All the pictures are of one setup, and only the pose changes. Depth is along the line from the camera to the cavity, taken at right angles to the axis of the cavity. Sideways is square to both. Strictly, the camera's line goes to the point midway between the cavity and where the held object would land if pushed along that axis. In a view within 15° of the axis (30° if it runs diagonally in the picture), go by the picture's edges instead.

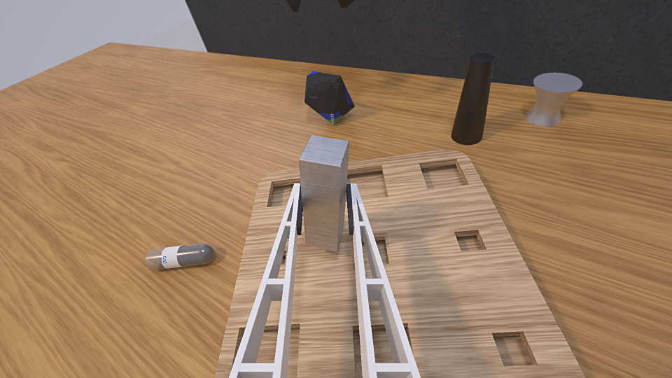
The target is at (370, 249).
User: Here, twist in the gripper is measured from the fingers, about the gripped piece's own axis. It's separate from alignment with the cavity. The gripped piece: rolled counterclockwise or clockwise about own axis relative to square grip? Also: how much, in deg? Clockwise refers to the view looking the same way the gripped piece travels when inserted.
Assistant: clockwise, 14°

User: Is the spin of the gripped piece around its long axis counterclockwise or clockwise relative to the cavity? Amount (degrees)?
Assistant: clockwise, 14°

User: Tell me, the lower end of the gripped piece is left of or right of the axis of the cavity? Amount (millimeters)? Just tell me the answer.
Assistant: left, 25.6 mm

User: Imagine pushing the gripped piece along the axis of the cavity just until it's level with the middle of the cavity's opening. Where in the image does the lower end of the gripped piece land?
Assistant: (328, 246)

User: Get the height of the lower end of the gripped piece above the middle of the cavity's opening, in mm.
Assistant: 11.7 mm

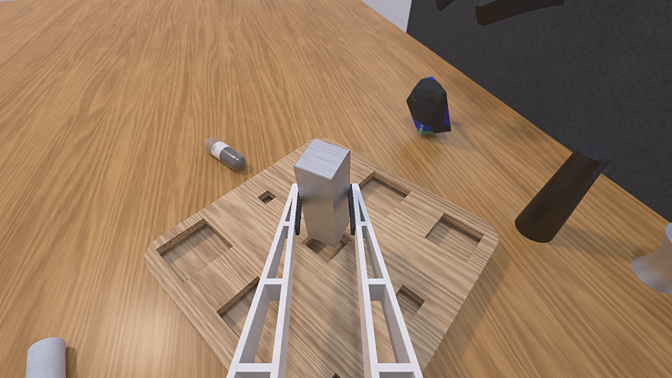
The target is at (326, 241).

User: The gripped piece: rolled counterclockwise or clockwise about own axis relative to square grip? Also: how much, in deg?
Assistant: clockwise, 27°

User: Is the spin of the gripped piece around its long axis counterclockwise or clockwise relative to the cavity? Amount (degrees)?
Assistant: counterclockwise, 14°

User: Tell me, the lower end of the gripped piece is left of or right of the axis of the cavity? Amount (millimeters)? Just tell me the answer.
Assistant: right, 1.2 mm

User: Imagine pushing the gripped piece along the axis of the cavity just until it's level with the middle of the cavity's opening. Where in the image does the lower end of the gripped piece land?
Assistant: (328, 238)

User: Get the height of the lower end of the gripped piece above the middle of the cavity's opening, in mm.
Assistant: 9.1 mm

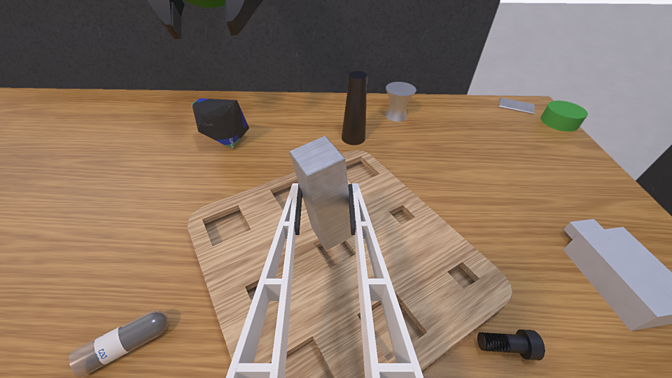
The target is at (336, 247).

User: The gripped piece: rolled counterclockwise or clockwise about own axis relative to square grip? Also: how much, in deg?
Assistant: counterclockwise, 28°

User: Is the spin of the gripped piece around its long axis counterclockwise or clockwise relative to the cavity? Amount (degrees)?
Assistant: clockwise, 3°

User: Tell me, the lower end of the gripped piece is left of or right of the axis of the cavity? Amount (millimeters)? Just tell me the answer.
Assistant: left, 3.0 mm

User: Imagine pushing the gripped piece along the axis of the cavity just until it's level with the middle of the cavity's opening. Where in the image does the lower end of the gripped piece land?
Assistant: (331, 254)

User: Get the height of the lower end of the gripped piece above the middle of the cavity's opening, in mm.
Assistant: 24.6 mm

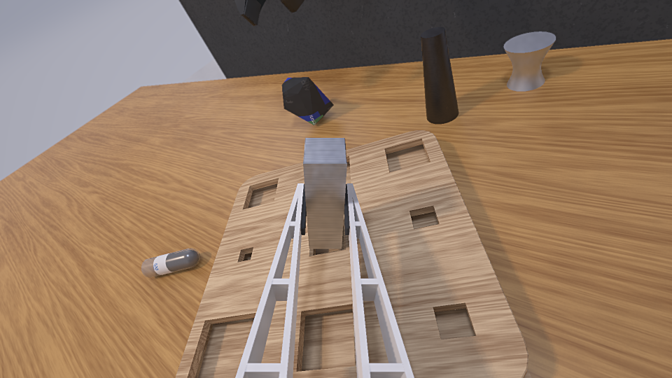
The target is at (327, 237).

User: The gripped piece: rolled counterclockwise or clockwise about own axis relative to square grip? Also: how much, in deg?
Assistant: 0°

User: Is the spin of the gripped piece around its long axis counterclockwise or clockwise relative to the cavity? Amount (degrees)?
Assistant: counterclockwise, 1°

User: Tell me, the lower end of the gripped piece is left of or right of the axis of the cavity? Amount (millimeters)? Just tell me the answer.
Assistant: left, 0.8 mm

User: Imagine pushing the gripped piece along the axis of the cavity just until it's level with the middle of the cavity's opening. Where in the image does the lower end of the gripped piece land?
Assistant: (327, 239)

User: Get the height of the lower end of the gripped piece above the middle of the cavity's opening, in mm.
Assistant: 3.9 mm

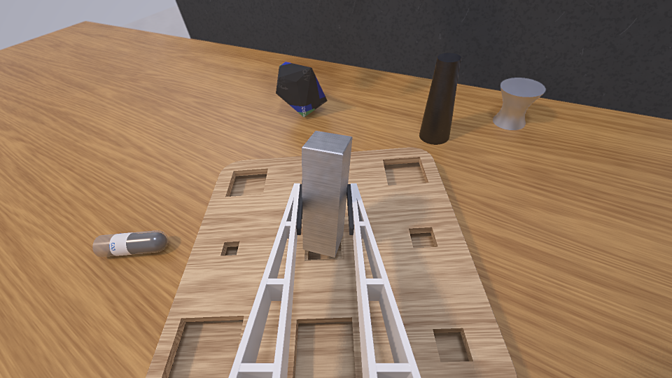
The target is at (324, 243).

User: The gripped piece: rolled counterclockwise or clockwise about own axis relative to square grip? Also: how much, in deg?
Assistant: clockwise, 17°

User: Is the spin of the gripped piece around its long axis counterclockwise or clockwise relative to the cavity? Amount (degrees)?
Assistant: clockwise, 16°

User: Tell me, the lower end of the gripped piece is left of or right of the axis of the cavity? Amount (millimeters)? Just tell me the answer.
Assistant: left, 0.4 mm

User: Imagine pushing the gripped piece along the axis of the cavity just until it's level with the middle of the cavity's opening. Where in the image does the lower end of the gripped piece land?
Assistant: (324, 246)

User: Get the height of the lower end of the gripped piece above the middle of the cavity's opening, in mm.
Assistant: 4.0 mm

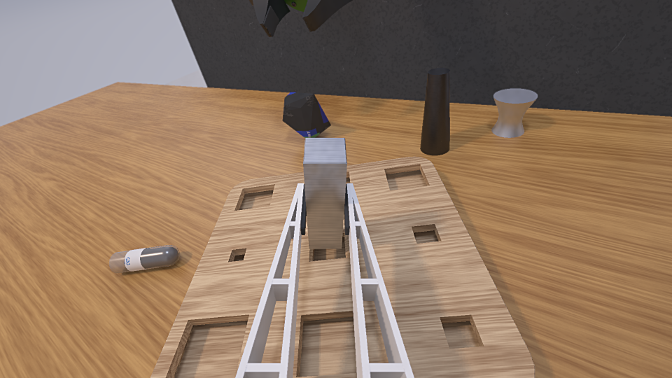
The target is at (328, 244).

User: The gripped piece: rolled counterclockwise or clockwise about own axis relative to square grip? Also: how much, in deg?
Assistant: 0°

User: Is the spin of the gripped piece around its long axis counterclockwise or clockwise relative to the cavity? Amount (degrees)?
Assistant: 0°

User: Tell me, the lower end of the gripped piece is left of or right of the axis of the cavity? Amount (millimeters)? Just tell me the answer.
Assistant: left, 0.6 mm

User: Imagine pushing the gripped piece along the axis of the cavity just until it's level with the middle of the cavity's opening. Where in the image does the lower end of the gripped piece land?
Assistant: (326, 242)

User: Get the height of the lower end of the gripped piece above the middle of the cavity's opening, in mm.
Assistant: 5.7 mm

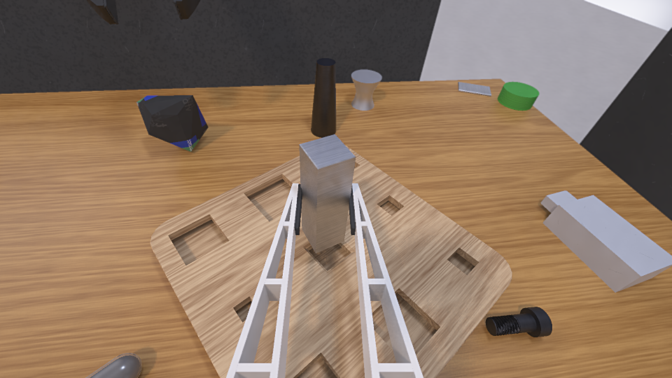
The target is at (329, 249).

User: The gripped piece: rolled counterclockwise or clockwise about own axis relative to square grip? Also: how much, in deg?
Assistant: counterclockwise, 28°

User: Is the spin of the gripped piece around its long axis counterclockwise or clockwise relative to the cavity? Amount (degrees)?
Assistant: clockwise, 13°

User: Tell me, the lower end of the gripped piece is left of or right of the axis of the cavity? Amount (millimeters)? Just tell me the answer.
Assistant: left, 4.5 mm

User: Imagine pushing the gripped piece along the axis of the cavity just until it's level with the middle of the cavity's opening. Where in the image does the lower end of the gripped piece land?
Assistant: (322, 244)

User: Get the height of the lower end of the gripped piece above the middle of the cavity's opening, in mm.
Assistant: 9.8 mm

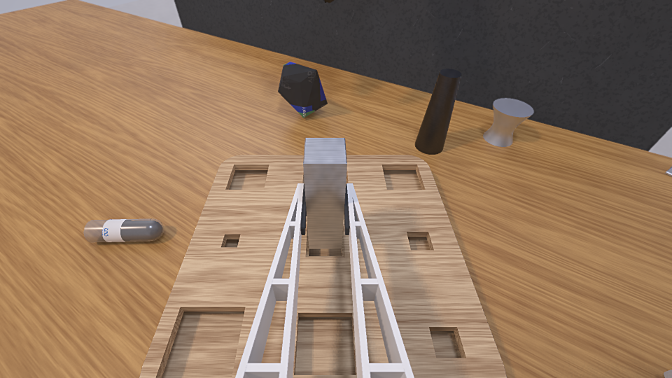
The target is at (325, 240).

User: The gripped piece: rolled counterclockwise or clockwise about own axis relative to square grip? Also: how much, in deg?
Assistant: 0°

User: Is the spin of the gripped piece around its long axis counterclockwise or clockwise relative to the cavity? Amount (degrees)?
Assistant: 0°

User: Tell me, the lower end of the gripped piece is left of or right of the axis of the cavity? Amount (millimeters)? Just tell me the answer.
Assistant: 0.0 mm

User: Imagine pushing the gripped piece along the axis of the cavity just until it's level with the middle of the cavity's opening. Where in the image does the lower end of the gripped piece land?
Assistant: (325, 240)

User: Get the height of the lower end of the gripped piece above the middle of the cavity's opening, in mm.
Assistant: 4.9 mm
